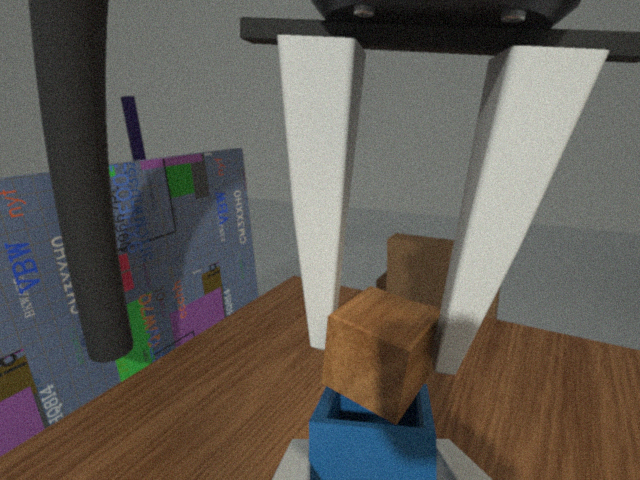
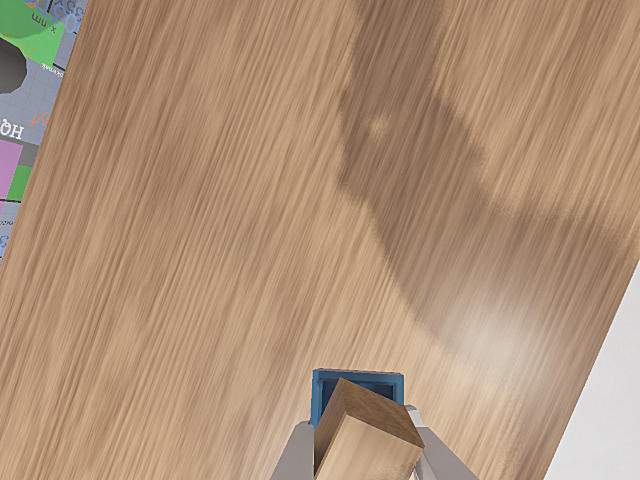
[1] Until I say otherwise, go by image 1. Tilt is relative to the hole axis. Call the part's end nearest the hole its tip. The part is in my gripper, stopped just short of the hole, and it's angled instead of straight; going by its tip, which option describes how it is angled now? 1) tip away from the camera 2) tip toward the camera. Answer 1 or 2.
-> 1
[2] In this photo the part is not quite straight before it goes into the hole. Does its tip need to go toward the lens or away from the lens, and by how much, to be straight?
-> Toward the lens, 19°
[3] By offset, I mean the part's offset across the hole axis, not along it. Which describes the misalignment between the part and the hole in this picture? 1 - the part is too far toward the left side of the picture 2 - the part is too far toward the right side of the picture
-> 2
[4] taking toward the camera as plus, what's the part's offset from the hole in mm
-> -1 mm
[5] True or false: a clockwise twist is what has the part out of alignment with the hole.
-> True
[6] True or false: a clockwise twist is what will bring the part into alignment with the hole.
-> False
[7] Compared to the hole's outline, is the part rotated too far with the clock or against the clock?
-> with
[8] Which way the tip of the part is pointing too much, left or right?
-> It points too much to the left.
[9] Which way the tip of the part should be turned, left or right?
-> It should be turned to the right.
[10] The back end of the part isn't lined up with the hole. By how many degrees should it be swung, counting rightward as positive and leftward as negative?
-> -7°
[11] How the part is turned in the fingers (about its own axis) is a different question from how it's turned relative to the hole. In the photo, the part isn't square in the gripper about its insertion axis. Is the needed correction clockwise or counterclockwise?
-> Counterclockwise
